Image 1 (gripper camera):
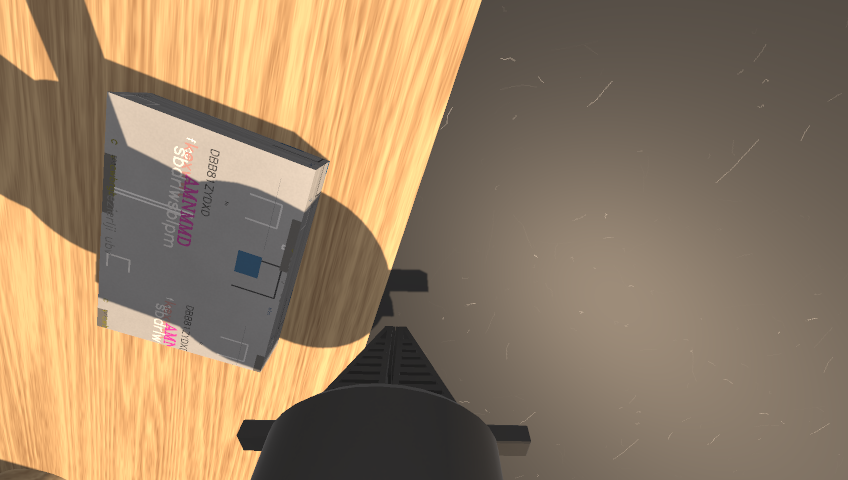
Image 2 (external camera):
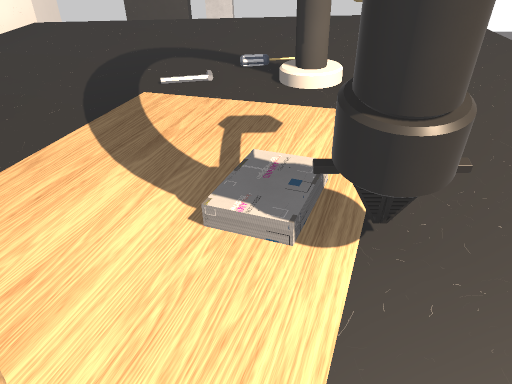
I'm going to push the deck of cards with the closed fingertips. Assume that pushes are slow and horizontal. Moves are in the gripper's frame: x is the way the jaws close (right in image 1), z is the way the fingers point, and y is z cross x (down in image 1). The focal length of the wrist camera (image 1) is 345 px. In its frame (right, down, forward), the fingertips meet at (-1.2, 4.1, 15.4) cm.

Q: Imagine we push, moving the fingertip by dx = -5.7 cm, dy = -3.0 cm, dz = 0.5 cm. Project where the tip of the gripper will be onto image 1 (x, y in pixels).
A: (255, 268)

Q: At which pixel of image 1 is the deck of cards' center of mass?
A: (210, 245)

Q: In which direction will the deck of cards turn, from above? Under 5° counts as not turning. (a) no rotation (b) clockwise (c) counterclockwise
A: a

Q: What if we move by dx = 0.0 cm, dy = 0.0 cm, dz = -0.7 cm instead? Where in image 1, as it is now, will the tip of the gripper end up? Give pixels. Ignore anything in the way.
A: (394, 344)

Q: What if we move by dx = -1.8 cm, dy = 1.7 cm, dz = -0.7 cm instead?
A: (356, 371)

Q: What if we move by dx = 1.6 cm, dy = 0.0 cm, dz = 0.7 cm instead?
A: (431, 321)
